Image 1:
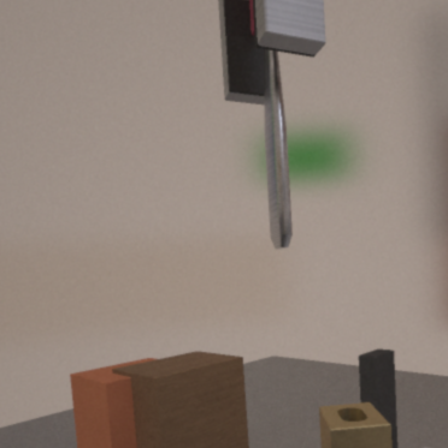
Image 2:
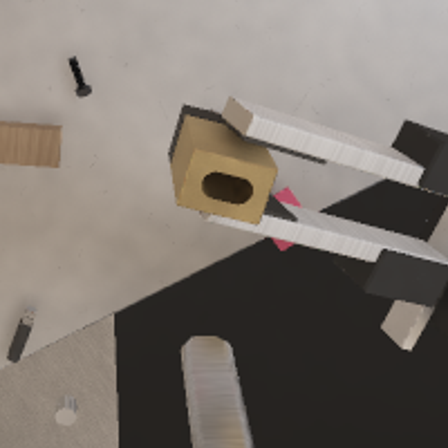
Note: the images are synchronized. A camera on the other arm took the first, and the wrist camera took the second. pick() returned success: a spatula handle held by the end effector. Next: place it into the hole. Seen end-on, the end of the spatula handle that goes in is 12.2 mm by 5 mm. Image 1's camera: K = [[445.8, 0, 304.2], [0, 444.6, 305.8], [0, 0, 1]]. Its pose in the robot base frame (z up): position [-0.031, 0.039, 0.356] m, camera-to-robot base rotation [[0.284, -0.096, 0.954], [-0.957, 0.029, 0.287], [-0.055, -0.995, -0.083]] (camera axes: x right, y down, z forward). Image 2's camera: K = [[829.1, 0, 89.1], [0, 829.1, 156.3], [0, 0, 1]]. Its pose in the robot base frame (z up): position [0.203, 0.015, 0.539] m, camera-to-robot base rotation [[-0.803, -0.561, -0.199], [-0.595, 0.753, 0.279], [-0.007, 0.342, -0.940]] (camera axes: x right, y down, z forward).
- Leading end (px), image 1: [281, 248]
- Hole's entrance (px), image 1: [352, 414]
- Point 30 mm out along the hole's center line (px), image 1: [347, 326]
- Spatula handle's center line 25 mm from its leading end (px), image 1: [277, 174]
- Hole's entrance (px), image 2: [227, 188]
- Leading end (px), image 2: [204, 341]
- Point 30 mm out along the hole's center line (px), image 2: [240, 229]
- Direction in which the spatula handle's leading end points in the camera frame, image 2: [0.03, -0.33, 0.94]
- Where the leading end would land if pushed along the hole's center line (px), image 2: [187, 240]
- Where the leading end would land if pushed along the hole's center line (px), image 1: [291, 413]
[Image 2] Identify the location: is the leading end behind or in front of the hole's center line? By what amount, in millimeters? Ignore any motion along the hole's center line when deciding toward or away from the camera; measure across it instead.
14 mm behind
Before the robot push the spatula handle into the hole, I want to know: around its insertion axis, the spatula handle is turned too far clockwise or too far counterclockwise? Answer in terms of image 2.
Too far counterclockwise
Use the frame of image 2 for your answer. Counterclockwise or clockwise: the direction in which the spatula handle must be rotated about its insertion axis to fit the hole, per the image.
clockwise
